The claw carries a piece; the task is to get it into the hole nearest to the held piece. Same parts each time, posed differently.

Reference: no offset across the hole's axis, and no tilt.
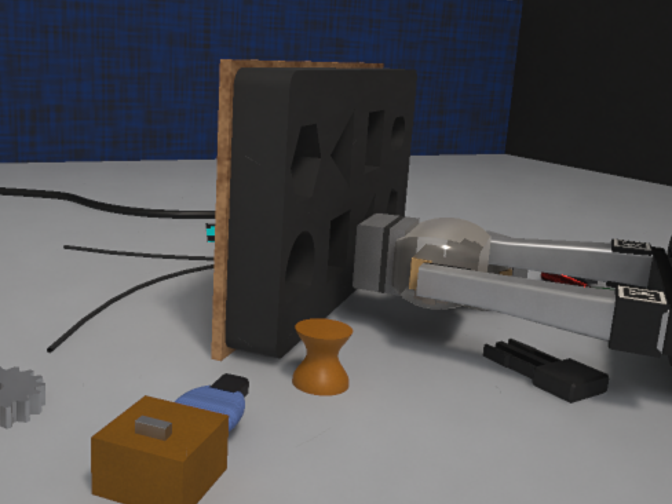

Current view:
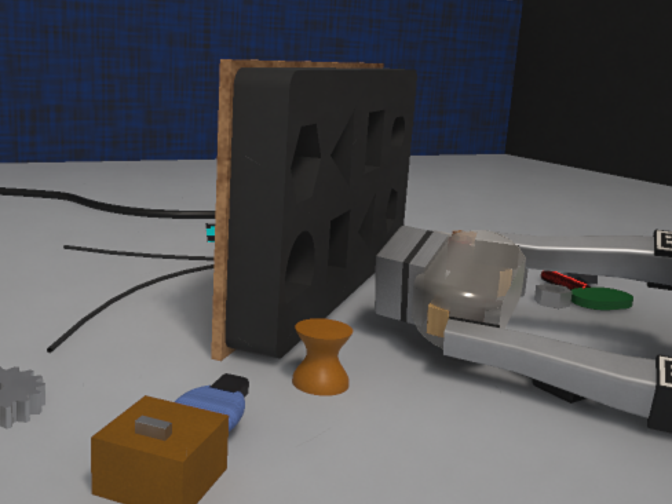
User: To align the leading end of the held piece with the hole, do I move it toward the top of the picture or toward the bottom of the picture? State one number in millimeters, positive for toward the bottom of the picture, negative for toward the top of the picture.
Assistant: -7
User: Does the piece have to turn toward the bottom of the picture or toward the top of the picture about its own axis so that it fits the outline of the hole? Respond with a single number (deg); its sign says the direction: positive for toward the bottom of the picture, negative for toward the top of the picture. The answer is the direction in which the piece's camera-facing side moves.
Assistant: -17
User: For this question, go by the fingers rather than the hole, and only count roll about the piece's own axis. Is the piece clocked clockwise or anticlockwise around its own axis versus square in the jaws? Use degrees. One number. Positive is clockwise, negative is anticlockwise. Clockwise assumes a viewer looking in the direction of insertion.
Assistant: 3
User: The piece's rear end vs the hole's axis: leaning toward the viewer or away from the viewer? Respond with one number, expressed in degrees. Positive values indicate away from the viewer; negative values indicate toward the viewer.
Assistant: -5
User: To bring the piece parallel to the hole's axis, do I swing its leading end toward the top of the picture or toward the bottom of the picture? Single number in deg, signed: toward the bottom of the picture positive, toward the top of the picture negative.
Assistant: 5
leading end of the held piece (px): [387, 268]
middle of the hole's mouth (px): [338, 245]
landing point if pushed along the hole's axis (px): [329, 259]

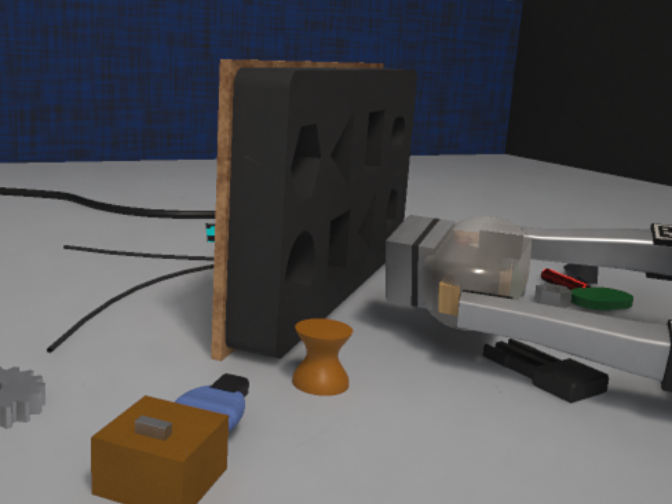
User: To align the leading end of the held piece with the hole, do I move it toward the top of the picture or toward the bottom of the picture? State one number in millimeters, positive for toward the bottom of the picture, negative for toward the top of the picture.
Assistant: -1
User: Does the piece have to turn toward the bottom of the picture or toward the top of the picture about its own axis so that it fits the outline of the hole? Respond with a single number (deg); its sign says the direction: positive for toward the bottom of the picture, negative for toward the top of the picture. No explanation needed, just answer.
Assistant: -13
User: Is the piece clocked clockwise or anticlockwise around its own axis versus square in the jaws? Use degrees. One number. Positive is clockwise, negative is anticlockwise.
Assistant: 0
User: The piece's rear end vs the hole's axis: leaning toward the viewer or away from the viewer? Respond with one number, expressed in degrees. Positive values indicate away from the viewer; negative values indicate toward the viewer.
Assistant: -6
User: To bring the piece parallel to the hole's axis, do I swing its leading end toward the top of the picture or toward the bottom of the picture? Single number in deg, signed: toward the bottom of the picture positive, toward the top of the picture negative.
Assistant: 1
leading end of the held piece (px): [396, 256]
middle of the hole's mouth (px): [338, 245]
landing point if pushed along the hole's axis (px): [336, 247]

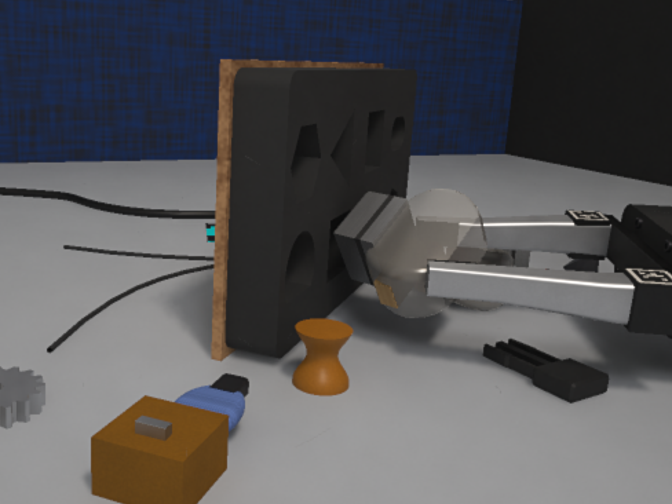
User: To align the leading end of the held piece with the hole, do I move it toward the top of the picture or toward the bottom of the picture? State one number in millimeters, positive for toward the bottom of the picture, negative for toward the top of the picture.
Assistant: 6
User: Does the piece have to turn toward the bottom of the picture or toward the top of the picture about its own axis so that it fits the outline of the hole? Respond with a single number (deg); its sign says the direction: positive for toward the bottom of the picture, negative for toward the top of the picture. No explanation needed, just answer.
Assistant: -34
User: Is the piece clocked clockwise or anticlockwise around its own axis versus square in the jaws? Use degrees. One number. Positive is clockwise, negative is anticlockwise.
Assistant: -29
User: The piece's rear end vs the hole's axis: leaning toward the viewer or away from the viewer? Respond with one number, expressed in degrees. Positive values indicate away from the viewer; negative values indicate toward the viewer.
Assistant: -18
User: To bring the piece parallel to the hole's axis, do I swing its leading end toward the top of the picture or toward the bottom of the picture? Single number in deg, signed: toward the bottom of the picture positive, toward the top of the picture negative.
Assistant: 5
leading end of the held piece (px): [357, 234]
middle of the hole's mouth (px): [338, 245]
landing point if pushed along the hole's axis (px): [339, 232]

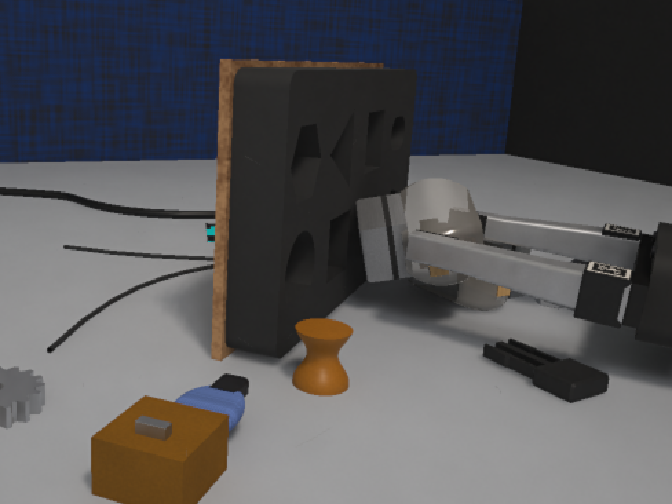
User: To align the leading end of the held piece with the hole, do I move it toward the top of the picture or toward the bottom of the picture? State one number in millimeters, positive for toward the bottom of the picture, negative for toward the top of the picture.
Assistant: 4
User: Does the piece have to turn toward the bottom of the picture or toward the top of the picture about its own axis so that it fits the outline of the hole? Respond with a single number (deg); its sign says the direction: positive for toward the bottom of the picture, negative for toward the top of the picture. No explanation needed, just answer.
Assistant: -20
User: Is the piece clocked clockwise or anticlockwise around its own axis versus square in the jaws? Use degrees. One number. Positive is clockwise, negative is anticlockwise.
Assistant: -23
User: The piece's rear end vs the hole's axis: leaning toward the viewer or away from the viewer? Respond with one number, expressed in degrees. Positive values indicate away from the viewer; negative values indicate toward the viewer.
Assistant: 14
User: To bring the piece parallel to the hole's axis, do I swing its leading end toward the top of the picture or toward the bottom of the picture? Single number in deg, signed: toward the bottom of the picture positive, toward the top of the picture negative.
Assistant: -17
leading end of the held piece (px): [361, 240]
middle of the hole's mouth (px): [338, 245]
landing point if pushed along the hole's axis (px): [347, 238]

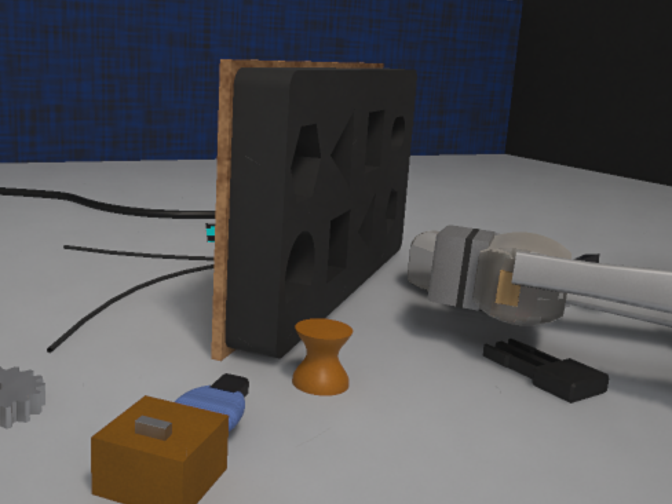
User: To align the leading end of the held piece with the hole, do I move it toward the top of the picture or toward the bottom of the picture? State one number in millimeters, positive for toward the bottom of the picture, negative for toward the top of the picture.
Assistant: -1
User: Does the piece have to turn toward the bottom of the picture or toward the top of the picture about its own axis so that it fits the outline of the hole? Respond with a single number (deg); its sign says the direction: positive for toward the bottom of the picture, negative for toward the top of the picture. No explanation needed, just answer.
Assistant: 3
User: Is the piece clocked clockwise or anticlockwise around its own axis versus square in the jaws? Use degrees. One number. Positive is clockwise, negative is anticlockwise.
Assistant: -17
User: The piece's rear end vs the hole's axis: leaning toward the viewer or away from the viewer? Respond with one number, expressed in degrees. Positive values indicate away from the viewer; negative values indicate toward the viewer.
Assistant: 2
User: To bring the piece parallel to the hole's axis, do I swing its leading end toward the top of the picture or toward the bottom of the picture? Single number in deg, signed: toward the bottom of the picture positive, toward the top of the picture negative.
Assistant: 1
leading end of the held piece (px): [436, 261]
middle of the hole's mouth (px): [338, 245]
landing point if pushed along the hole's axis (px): [337, 246]

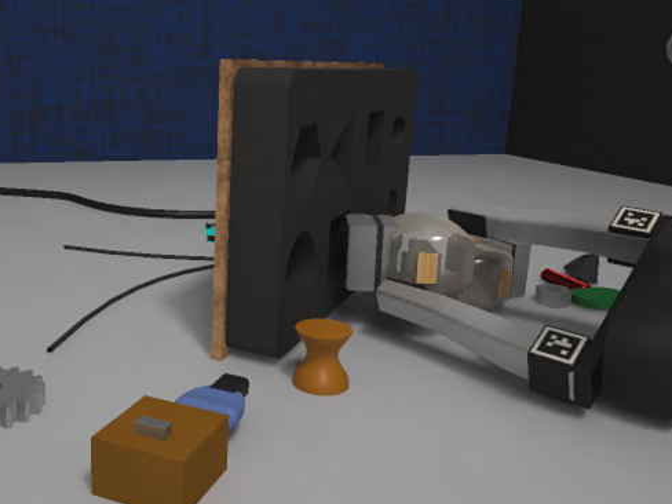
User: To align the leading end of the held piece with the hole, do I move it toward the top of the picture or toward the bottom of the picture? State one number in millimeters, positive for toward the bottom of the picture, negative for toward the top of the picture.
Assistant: -2
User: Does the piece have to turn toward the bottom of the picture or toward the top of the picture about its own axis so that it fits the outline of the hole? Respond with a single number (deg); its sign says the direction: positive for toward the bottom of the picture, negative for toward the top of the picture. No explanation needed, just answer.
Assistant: 2
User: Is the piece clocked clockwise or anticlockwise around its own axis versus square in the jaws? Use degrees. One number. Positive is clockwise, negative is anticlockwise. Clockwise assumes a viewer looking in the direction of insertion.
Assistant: 33
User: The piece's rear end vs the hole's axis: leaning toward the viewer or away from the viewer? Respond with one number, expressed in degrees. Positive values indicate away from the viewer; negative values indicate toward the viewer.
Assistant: 20
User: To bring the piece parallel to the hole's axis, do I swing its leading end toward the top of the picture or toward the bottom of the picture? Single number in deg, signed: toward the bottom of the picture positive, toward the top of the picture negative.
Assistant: -6
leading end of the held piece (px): [345, 250]
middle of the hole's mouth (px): [338, 245]
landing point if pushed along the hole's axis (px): [334, 249]

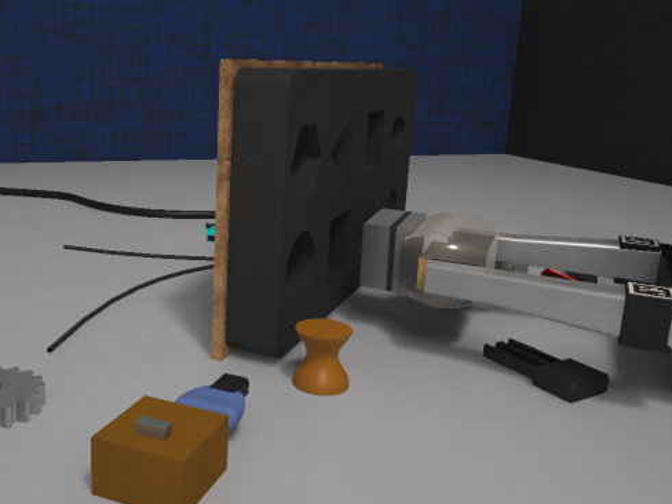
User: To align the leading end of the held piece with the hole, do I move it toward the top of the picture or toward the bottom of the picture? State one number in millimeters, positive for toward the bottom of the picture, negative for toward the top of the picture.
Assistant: 2
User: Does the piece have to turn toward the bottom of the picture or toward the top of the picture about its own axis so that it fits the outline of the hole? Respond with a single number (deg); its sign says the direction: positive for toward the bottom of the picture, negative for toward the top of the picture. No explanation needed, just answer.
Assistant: -3
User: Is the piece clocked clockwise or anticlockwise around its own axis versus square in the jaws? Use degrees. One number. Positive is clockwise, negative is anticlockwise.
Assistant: -3
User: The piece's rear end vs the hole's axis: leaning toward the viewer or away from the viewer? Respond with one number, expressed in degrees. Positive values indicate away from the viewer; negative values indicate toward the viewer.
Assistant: 0
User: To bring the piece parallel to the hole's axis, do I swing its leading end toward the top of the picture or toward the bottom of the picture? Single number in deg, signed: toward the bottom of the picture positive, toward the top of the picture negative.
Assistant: 0
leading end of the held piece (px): [370, 246]
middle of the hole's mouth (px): [338, 245]
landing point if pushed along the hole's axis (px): [339, 241]
